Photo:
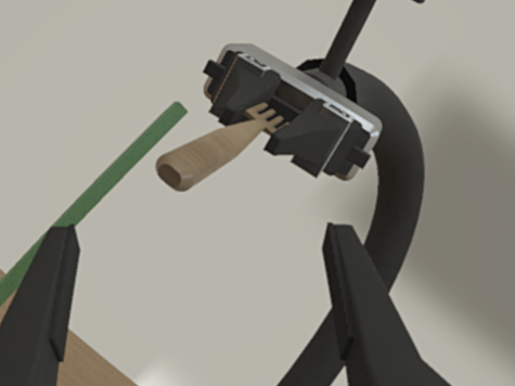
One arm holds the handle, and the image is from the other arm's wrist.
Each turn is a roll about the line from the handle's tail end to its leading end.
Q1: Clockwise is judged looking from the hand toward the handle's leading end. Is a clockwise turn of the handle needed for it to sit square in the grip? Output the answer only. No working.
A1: Yes

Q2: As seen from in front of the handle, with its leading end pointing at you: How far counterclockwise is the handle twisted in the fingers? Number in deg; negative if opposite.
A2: -10
